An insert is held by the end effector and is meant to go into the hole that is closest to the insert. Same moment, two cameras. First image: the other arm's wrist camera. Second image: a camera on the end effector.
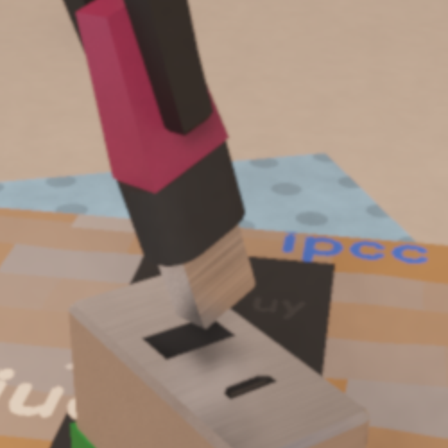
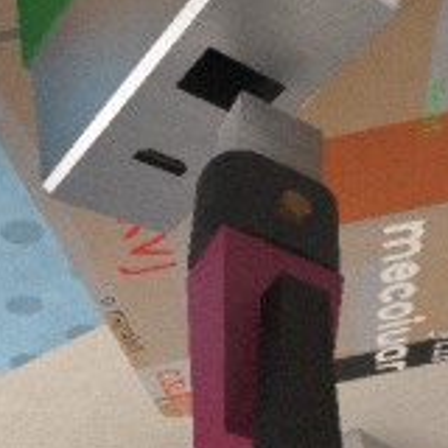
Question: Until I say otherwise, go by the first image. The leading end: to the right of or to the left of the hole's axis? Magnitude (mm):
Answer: right, 7.4 mm
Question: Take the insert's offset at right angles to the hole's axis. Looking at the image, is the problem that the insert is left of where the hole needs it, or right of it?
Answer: It's right of it.
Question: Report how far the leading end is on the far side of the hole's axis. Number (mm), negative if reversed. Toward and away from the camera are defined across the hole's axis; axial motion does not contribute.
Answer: 5.5
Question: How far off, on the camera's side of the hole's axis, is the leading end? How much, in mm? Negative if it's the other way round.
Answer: -5.5
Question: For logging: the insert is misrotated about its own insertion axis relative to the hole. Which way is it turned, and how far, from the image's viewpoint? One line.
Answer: counterclockwise 11 degrees
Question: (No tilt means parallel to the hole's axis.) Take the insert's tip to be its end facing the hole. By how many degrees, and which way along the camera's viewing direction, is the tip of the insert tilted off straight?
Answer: 9° away from the camera
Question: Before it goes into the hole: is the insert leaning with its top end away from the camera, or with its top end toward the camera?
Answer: toward
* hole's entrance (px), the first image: (188,336)
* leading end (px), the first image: (216,301)
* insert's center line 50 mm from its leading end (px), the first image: (166,142)
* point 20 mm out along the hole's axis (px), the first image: (189,271)
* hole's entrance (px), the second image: (231,86)
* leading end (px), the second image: (270,128)
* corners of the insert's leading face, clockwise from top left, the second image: (243,90), (320,129), (296,162), (221,126)
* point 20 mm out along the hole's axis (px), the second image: (247,158)
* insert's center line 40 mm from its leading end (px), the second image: (265,255)
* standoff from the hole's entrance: 7.9 mm
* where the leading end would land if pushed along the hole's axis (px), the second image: (264,101)
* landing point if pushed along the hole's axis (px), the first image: (216,326)
